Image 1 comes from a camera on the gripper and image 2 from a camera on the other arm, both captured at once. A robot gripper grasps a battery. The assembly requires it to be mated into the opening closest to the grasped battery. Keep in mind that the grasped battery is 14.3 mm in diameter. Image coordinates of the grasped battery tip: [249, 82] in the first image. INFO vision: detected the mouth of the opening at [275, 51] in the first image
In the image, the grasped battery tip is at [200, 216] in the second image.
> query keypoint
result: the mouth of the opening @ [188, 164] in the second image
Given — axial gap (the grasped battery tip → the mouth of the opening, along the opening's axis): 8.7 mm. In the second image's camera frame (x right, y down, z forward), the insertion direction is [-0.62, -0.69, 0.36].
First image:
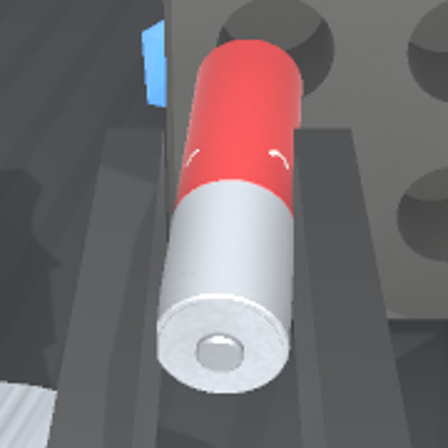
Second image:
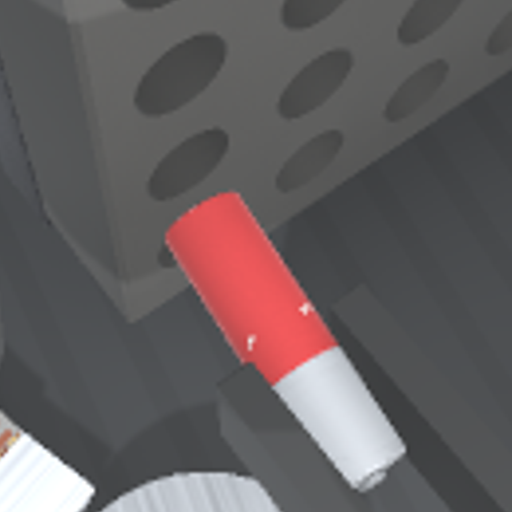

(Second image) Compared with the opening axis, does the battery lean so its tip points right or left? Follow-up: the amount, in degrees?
6° right

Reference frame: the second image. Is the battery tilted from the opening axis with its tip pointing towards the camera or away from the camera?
Towards

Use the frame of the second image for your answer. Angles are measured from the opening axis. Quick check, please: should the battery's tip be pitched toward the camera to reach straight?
No
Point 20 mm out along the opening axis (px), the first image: [280, 115]
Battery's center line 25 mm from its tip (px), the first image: [236, 197]
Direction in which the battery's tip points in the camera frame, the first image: [0.07, -0.56, 0.83]
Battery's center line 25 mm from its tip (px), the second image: [282, 342]
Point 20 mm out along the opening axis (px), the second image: [260, 251]
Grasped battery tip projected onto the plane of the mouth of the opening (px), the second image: [170, 178]
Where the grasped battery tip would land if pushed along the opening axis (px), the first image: [248, 56]

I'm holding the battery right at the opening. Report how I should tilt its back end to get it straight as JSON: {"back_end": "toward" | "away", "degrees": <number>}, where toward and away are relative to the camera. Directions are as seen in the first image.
{"back_end": "toward", "degrees": 8}

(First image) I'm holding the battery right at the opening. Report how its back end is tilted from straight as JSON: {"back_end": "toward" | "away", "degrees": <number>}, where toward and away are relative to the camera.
{"back_end": "away", "degrees": 8}
